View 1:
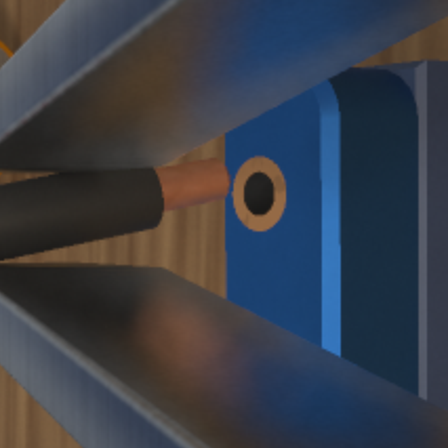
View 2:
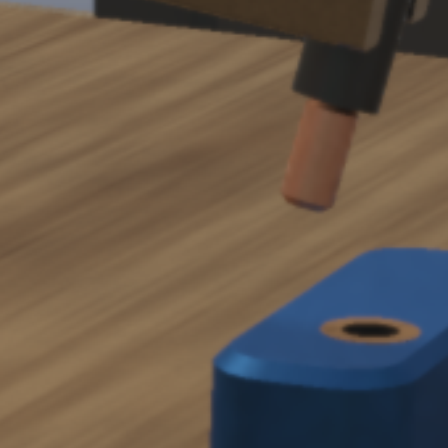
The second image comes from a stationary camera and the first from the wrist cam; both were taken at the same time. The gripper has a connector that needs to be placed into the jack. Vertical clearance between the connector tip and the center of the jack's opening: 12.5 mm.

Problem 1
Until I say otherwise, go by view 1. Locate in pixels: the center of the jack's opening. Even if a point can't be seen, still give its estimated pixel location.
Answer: [259, 193]
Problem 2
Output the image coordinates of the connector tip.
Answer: [222, 177]
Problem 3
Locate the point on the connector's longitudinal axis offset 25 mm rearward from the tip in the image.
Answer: [42, 214]
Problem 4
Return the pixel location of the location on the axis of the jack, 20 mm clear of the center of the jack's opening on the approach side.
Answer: [141, 194]
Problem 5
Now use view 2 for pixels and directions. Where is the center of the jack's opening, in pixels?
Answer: [370, 330]
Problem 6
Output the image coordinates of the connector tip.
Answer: [304, 206]
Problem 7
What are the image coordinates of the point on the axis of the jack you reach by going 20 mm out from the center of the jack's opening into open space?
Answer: [378, 136]
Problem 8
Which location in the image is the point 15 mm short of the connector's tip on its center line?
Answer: [345, 62]
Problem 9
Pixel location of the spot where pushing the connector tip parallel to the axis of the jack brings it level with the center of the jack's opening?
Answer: [300, 327]
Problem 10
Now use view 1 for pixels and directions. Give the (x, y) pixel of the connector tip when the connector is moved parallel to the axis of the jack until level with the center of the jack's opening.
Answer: [295, 177]
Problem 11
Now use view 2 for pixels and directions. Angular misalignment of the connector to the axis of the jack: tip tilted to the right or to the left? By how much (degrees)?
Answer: left, 13.6°
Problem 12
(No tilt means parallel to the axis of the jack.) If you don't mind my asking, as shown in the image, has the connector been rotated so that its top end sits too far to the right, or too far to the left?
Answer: Its top end sits 13.6° too far to the right.
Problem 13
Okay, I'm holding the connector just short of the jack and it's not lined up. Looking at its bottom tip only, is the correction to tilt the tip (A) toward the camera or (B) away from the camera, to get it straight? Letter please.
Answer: B
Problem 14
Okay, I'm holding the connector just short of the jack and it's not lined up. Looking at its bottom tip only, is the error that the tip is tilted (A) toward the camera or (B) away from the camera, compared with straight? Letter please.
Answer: A
